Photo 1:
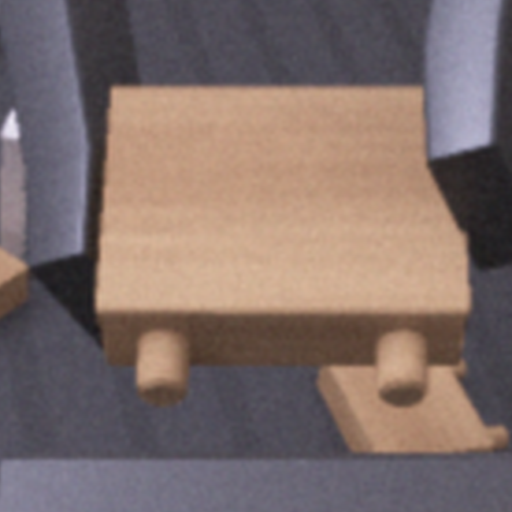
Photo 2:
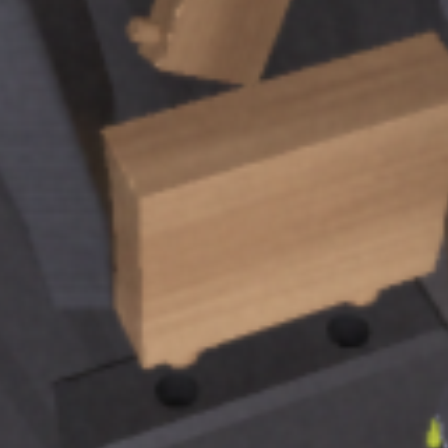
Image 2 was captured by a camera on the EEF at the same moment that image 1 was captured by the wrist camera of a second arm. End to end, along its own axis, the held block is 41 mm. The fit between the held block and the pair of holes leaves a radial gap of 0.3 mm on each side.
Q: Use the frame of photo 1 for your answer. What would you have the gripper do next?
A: It's lined up and straight, so slide it straight in.
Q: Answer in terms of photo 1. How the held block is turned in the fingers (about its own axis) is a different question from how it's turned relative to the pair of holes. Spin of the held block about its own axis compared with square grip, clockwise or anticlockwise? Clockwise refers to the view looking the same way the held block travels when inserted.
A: anticlockwise
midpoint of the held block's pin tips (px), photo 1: [282, 396]
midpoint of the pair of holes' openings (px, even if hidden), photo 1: [280, 473]
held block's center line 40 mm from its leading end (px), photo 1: [283, 123]
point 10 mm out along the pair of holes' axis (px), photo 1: [280, 395]
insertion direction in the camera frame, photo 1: [0.00, 0.89, -0.46]
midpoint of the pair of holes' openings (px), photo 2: [263, 359]
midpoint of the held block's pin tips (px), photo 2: [269, 320]
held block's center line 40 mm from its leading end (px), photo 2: [293, 115]
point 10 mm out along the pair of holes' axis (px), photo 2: [268, 320]
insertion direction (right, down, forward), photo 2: [0.00, 0.52, 0.86]
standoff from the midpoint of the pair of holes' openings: 10 mm
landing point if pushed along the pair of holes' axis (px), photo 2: [265, 359]
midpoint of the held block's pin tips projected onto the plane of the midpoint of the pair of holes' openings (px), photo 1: [282, 472]
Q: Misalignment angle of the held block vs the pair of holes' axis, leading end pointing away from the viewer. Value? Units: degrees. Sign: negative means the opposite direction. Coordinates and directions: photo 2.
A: 0
